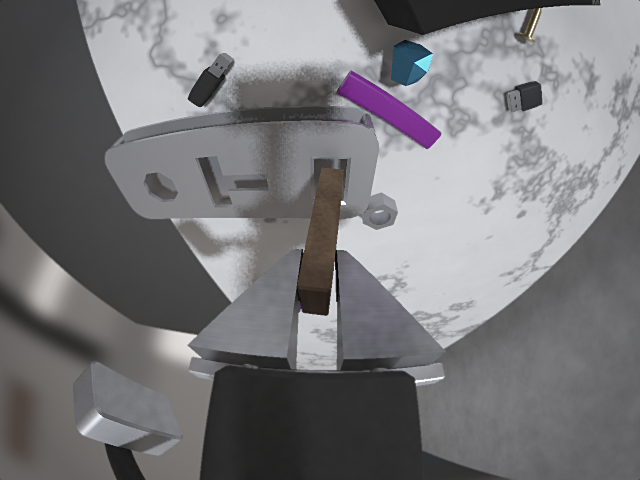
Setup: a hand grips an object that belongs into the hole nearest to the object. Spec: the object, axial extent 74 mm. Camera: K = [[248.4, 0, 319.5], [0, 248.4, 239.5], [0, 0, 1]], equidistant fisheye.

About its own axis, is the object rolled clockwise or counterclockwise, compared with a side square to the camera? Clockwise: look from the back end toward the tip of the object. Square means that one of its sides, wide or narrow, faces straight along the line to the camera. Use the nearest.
counterclockwise
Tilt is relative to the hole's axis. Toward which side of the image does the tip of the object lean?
Right
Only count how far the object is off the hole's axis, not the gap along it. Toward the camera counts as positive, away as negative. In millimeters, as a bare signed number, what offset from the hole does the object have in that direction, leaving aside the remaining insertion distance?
2.1
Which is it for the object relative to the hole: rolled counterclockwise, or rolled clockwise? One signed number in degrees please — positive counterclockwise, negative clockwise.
0.0
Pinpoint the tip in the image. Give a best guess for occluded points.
(332, 185)
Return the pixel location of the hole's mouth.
(329, 182)
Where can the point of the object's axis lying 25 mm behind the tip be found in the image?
(327, 216)
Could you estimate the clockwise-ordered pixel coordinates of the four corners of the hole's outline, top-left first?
(313, 159), (347, 160), (343, 202), (314, 201)
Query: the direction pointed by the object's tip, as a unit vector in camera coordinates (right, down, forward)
[0.13, -0.78, 0.61]
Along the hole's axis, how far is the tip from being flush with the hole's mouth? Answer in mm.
5.7 mm
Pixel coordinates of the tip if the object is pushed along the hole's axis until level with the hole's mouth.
(331, 179)
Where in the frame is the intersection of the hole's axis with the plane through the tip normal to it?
(329, 188)
